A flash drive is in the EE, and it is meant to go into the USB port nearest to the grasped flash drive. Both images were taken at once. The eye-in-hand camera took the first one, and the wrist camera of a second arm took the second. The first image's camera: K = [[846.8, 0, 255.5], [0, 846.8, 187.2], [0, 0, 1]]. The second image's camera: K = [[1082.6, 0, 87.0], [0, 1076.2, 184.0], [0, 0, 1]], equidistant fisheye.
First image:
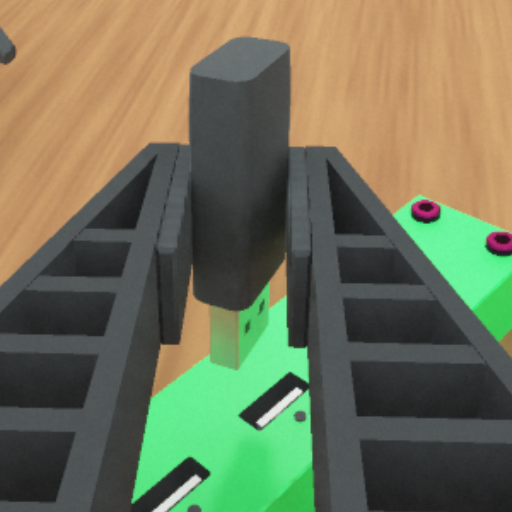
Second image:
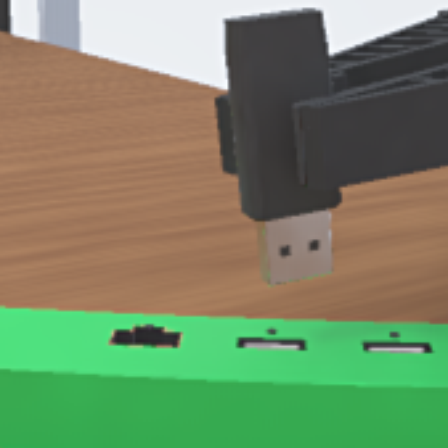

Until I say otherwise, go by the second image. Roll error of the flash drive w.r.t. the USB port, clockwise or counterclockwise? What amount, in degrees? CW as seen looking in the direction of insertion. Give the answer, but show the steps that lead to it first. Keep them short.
Across its tip, its midline runs from (264, 283) to (329, 269)
Matched to the USB port, that would run from (262, 279) to (332, 273)
So it's rolled about 21° counterclockwise
So: Counterclockwise, 21°
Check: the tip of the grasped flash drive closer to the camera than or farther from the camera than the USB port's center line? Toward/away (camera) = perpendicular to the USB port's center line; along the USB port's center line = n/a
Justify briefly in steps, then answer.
The second image: tip at (297, 276), USB port at (271, 343)
The first image: tip at (240, 343), USB port at (275, 400)
Let g be the gap along the axis, d the offset away from the second image's camera, and s the offset to the right in the second image
s ≈ 4.0 mm
In the second image it looks 11.8 mm out along the axis: 0.92 g + 0.38 d = 11.8
In the first image it looks 8.7 mm out along the axis: 0.68 g - 0.54 d - 0.5 s = 8.7
Solving: g = 13.8 mm, d = -2.4 mm
So: Closer
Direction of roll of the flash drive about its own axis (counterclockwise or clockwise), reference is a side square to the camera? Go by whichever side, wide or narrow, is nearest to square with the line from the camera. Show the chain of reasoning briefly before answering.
Across its tip, its midline runs from (264, 283) to (329, 269)
Square to the camera, that would run from (262, 279) to (332, 273)
So it's rolled about 20° counterclockwise
So: Counterclockwise
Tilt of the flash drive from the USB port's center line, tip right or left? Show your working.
Tip at (297, 276)
30 mm back along its center line: (282, 105)
If it were straight, that would be at (303, 104)
The difference has a component of 21.1 px left
At about 6.03 px/mm, that's 21.1 / 6.03 = 3.5 mm
Its tail end leans asin(3.5 / 30) = 7° that way, so its tip points right
So: Right
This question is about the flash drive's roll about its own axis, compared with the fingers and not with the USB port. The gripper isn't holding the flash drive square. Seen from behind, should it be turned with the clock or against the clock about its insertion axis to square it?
It should be turned against the clock.
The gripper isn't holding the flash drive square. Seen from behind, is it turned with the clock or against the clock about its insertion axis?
It's turned with the clock.
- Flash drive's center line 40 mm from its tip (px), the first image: (241, 96)
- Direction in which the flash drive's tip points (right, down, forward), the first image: [-0.01, 0.88, 0.48]
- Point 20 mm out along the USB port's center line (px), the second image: (275, 237)
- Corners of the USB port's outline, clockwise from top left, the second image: (237, 337), (306, 339), (306, 350), (236, 347)
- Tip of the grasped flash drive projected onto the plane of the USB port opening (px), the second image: (293, 349)
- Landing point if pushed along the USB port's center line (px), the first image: (247, 407)
